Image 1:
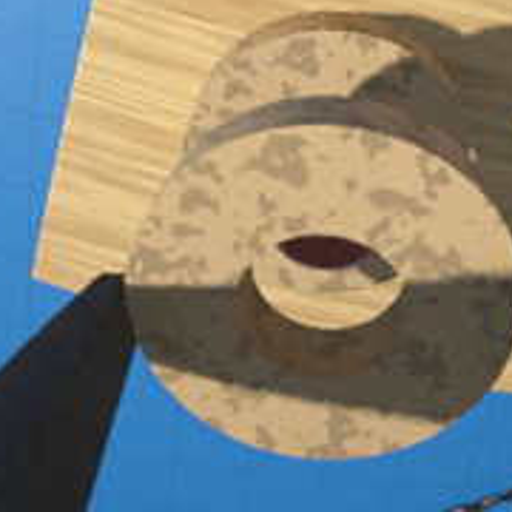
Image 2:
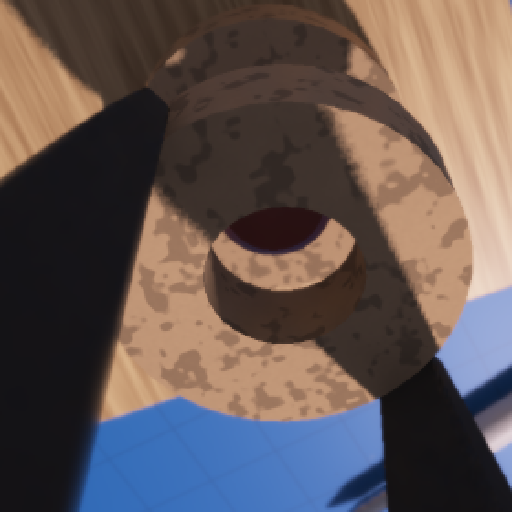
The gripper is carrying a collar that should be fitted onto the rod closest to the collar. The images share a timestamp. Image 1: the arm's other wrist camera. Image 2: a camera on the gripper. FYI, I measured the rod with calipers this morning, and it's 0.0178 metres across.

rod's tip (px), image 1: (329, 223)
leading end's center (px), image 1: (328, 263)
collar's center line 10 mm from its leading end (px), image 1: (323, 300)
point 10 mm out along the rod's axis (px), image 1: (330, 258)
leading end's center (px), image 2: (282, 228)
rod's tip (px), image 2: (273, 204)
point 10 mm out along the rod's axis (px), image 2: (275, 233)
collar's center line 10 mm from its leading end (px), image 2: (284, 268)
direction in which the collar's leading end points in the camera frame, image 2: [-0.03, -0.51, 0.86]
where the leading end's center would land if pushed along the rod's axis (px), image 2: (280, 201)
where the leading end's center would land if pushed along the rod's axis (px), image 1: (328, 229)
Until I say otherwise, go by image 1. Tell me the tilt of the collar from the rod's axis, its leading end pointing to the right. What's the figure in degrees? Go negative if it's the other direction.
4
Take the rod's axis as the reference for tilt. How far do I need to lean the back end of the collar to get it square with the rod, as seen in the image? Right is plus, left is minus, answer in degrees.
4°
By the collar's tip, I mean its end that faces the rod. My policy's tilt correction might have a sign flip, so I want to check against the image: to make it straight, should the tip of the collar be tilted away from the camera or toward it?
The tip should be tilted toward the camera.
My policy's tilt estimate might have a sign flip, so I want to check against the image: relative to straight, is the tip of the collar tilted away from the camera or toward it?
The tip is tilted away from the camera.
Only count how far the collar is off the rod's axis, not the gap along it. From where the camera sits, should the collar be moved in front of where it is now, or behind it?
in front
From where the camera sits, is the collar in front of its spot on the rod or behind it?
behind
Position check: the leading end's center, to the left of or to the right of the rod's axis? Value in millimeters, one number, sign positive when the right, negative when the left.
-0.2
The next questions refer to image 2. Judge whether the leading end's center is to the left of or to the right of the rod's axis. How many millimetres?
1.0 mm right
